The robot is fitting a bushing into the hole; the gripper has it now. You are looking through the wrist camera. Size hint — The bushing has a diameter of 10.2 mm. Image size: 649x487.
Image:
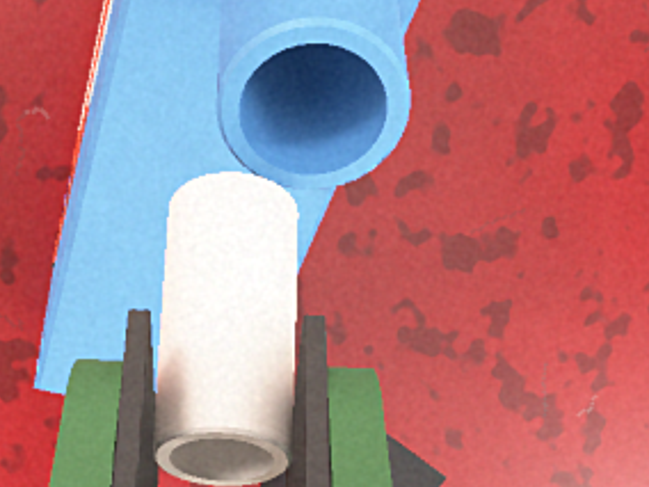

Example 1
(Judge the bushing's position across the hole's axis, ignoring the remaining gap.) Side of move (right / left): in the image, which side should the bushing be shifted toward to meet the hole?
Right
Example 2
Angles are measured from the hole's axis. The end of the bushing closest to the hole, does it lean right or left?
It leans right.
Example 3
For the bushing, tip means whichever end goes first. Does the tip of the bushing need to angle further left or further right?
Further left
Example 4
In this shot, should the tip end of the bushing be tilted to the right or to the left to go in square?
It should be tilted to the left.
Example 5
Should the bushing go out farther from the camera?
No
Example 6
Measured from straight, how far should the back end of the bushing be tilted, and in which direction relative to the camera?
16°, toward the camera
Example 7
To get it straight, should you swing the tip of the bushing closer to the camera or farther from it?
farther
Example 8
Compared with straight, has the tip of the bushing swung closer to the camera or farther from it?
closer
